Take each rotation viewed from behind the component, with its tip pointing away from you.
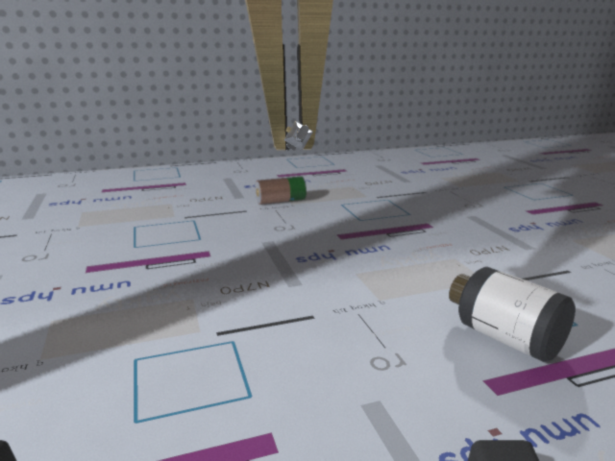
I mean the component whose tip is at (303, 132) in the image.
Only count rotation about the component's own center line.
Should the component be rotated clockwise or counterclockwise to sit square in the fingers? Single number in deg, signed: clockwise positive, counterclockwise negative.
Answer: +32

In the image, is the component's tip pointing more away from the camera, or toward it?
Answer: toward
